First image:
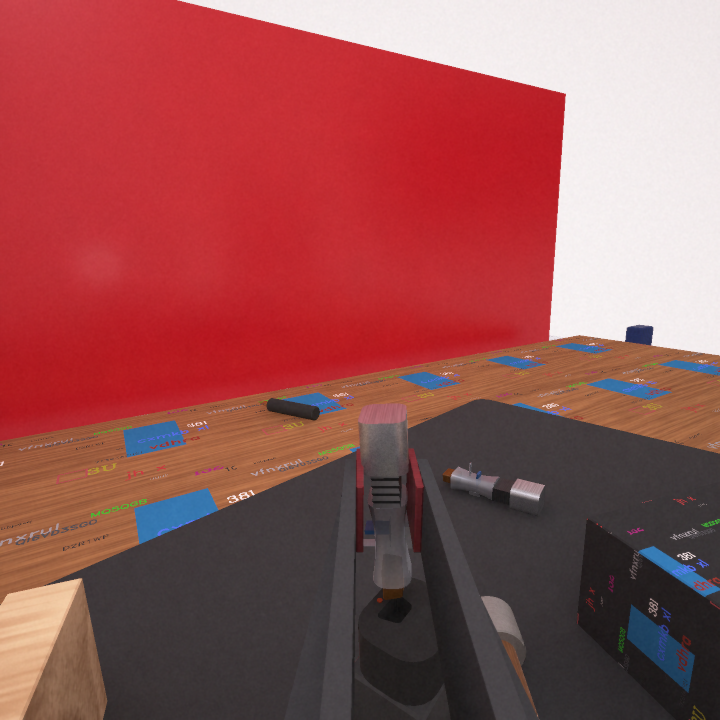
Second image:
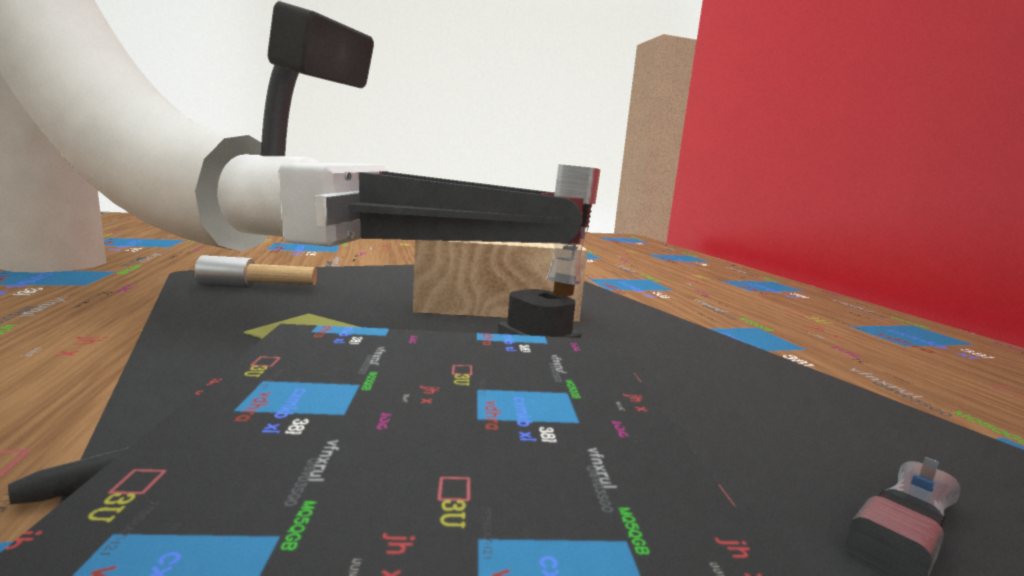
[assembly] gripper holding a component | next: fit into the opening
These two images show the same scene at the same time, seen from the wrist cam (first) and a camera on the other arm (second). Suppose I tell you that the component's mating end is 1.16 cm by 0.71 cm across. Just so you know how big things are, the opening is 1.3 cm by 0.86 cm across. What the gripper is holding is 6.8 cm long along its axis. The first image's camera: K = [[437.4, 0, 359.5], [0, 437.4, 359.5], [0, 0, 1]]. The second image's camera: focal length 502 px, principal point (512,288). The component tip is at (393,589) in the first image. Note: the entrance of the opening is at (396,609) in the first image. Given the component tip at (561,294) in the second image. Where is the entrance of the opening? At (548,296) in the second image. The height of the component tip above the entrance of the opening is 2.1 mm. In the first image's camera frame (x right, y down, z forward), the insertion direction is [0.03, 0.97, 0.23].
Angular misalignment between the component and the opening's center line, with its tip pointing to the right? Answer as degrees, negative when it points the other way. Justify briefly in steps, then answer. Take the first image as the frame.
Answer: Tip at (393,589)
50 mm back along its center line: (386,462)
If it were straight, that would be at (391,464)
The difference has a component of 5.6 px to the left
At about 2.91 px/mm, that's 5.6 / 2.91 = 1.9 mm
Its top leans asin(1.9 / 50) = 2° that way, so its tip points to the right
So: 2

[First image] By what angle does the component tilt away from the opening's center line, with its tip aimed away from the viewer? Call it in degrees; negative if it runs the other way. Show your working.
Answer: If it were straight, the component would be seen about 49° from end-on
It's seen about 51° from end-on
Its top leans 51 - 49 = 2° away from the viewer, so its tip points toward the viewer
So: -2

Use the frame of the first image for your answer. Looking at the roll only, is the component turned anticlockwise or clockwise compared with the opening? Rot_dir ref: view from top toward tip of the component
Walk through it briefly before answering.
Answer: Across its tip, its midline runs from (384,588) to (402,589)
Matched to the opening, that would run from (386,585) to (401,592)
So it's rolled about 30° anticlockwise
So: Anticlockwise

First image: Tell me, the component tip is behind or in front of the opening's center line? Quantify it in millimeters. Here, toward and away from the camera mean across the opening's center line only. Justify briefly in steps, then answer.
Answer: The first image: tip at (393,589), opening at (396,609)
The second image: tip at (561,294), opening at (548,296)
Let g be the gap along the axis, d the offset away from the first image's camera, and s the offset to the right in the first image
s ≈ -0.9 mm
In the first image it looks 6.5 mm out along the axis: 0.73 g + 0.68 d = 6.5
In the second image it looks 7.3 mm across the axis (right is positive): 0.97 d - 0.23 s = 7.3
Solving: g = 2.1 mm, d = 7.3 mm
So: 7.3 mm behind
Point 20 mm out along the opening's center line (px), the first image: (395,560)
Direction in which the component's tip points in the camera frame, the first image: [0.07, 0.98, 0.20]
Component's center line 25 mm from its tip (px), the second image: (568,248)
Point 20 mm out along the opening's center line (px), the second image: (551,260)
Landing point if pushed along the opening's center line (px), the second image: (561,297)
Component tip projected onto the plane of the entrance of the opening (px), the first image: (393,593)
